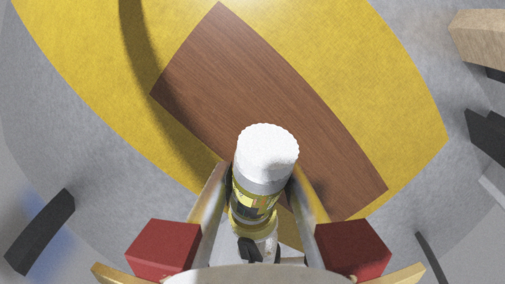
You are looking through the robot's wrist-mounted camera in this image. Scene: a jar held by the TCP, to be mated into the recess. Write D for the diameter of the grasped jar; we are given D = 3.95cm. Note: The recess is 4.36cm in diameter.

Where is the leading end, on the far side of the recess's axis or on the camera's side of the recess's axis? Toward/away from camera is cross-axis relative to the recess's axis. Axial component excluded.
Camera's side
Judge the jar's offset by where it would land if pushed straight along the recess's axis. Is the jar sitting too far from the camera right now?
No
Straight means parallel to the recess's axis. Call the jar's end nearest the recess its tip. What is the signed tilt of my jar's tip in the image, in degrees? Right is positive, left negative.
-12°
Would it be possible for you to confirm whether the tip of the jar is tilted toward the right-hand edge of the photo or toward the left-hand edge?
It is tilted toward the left-hand edge.
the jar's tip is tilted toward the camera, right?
no
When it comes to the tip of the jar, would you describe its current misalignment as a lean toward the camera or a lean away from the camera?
Away
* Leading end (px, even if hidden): (250, 206)
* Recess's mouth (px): (252, 211)
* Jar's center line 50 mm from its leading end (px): (258, 178)
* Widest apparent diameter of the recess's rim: 42 px
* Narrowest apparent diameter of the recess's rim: 33 px
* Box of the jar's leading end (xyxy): [231, 190, 268, 223]
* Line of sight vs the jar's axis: 25 degrees
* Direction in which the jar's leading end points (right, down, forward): [-0.16, 0.69, 0.70]
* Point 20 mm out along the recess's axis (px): (249, 200)
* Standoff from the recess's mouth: 17.1 mm
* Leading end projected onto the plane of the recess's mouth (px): (252, 215)
